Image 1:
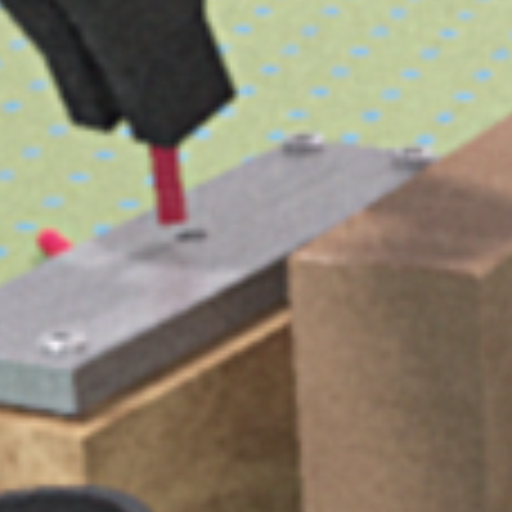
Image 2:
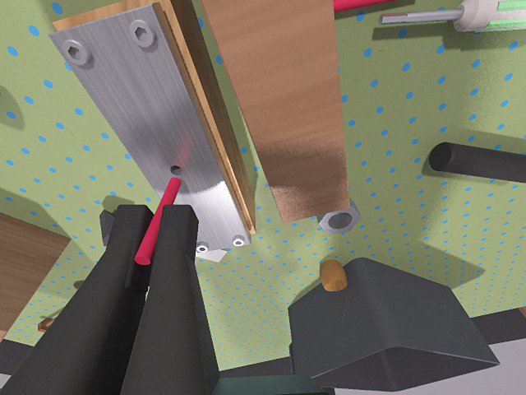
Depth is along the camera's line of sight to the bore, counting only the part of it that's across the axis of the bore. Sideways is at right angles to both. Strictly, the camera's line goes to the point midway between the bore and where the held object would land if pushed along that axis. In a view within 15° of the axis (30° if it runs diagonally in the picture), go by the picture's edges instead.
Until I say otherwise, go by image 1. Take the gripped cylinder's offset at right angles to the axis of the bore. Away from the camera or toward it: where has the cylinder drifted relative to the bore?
Toward it

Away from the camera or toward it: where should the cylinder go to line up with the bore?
Away from it

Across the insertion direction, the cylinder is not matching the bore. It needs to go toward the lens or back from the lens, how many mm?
Back from the lens, 2 mm.

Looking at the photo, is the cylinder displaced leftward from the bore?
Yes
